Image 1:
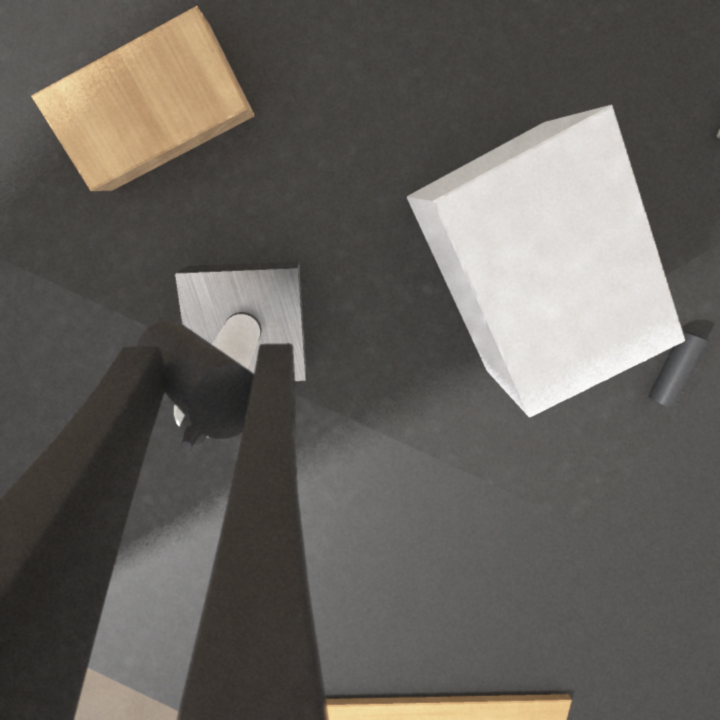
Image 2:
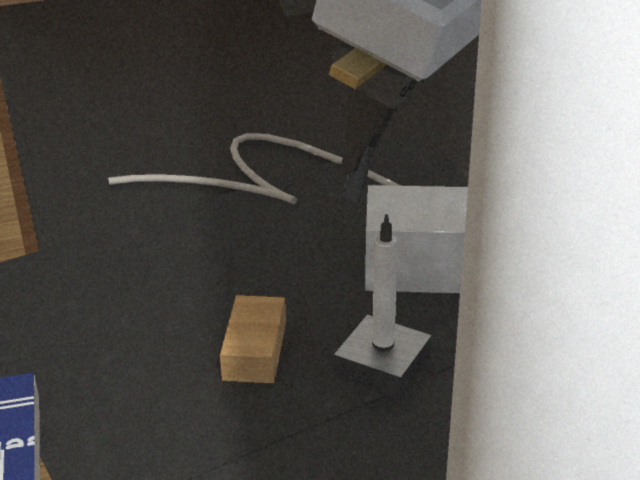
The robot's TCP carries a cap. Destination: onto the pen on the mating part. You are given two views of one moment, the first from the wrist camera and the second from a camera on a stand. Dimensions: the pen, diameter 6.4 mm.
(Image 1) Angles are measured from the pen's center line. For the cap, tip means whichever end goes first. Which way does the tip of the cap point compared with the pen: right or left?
Left

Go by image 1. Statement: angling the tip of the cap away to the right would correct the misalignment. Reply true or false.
true

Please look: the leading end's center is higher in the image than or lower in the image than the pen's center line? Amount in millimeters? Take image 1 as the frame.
20 mm higher

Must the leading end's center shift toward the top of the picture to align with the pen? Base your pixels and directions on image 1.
No
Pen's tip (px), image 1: [186, 446]
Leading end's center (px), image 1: [167, 348]
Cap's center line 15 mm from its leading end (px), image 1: [193, 372]
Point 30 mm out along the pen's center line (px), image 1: [135, 549]
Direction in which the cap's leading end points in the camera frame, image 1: [-0.56, -0.25, 0.79]
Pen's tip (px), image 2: [386, 215]
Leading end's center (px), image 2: [351, 201]
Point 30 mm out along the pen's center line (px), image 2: [387, 163]
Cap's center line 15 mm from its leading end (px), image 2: [358, 172]
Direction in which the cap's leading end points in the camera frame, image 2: [-0.23, 0.97, 0.12]
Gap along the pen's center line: 2 mm
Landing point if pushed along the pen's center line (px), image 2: [351, 205]
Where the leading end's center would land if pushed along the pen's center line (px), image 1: [170, 344]
